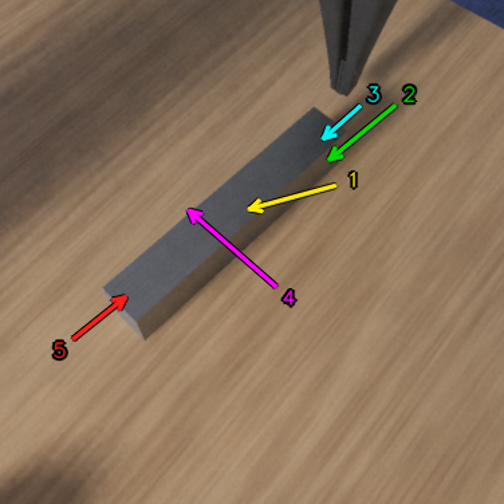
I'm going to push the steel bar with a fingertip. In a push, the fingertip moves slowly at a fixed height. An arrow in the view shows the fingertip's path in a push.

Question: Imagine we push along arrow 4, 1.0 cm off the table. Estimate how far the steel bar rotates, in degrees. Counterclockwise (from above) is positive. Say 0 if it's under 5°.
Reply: -30
